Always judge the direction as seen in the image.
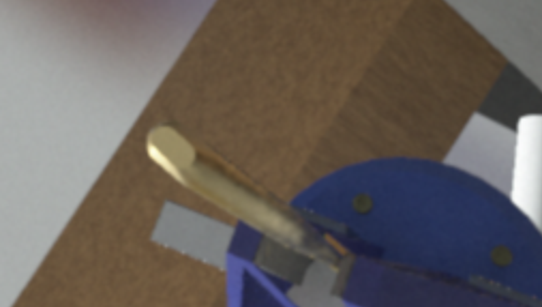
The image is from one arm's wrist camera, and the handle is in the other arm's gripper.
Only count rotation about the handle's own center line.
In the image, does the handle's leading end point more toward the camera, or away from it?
Toward
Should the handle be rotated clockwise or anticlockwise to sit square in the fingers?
Anticlockwise
